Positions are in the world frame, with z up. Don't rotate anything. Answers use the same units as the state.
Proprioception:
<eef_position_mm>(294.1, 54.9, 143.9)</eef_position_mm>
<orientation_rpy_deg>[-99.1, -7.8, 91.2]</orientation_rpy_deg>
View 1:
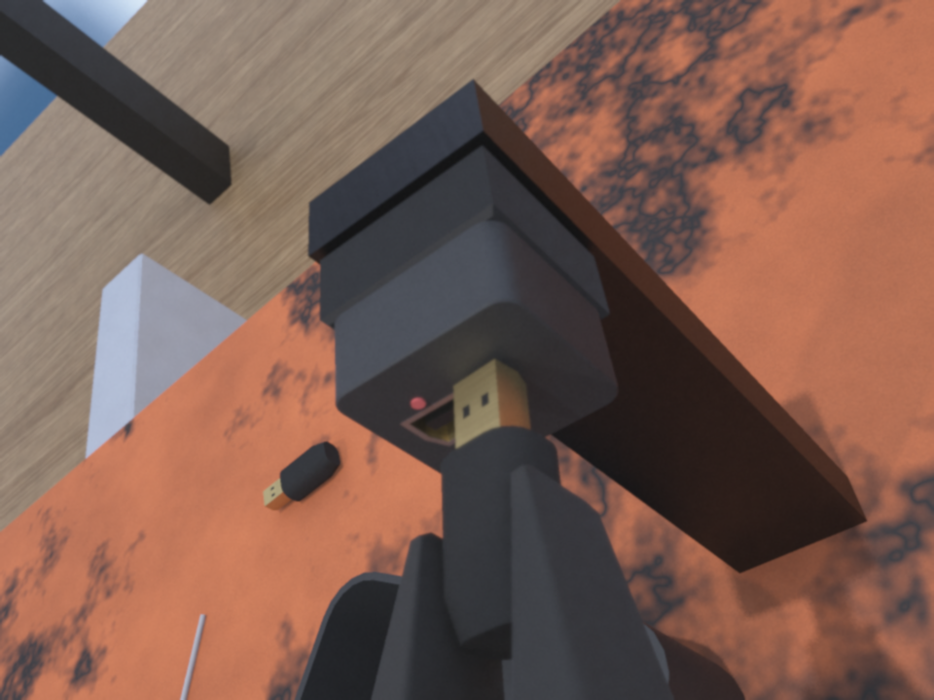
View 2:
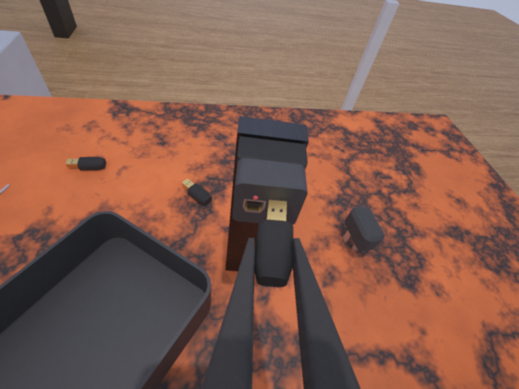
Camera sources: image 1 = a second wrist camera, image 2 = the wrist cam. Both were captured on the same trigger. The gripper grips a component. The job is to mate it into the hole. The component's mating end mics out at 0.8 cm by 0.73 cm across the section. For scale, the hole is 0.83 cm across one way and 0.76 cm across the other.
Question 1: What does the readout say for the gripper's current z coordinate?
143.9 mm
